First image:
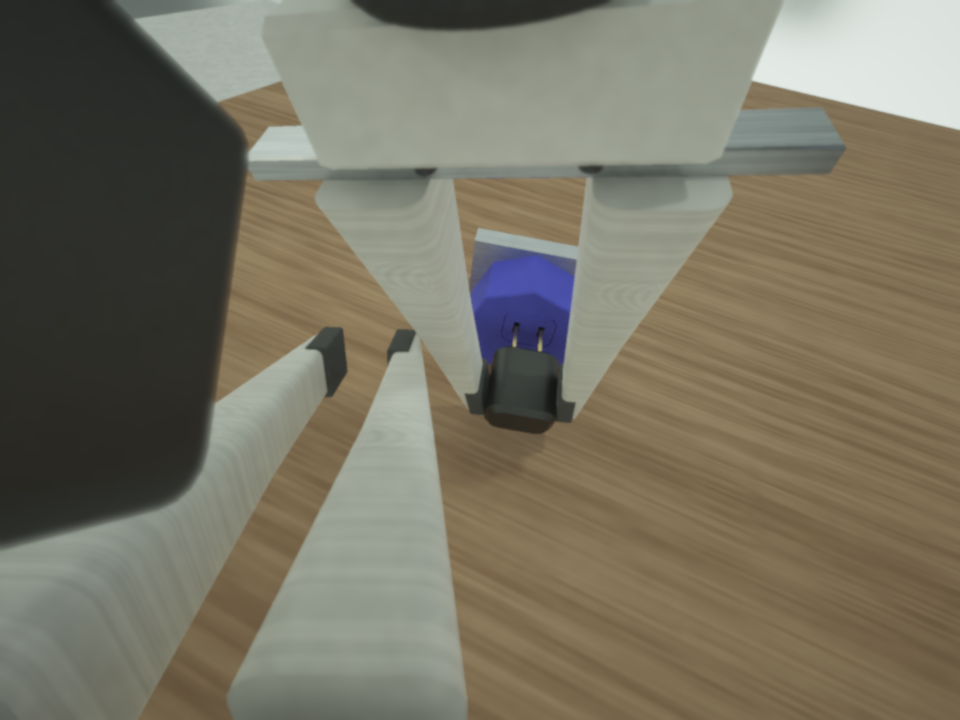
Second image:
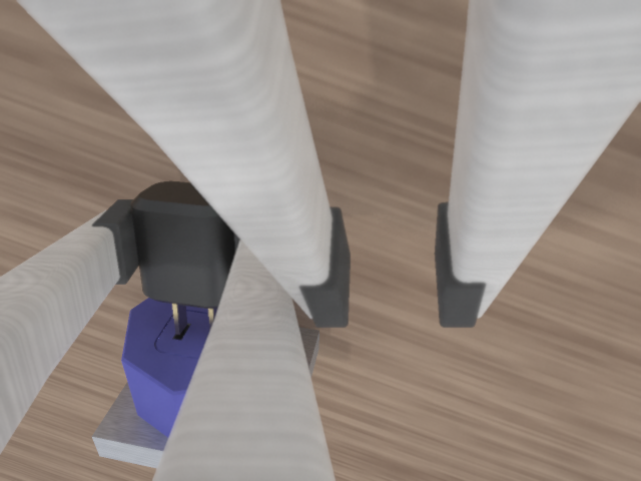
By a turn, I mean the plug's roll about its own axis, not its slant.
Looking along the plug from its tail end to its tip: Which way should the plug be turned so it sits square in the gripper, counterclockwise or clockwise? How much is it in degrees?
11 degrees counterclockwise

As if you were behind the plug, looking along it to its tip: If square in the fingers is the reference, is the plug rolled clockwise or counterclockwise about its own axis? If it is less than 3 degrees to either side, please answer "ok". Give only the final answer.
clockwise

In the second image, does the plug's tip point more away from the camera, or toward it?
away
